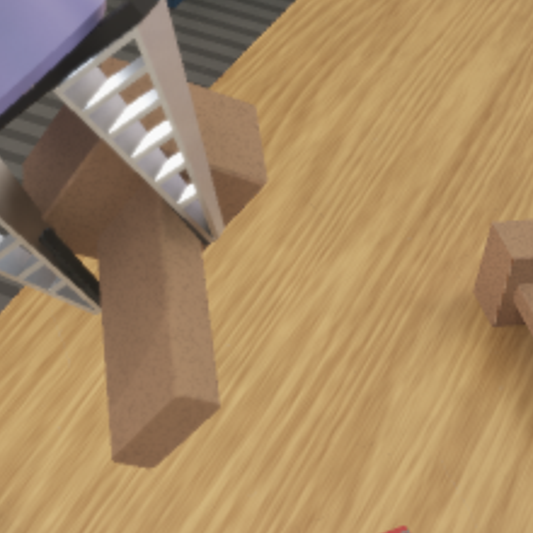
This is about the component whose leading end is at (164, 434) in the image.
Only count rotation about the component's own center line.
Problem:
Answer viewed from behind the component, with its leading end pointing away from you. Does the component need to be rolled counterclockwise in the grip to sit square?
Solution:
Yes
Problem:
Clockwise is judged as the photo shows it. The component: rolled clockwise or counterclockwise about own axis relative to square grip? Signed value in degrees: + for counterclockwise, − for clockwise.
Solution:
+16.3
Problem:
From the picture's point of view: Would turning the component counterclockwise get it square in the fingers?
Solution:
No
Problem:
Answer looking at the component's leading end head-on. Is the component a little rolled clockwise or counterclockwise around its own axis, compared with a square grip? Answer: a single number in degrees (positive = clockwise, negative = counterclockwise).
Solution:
-16.3
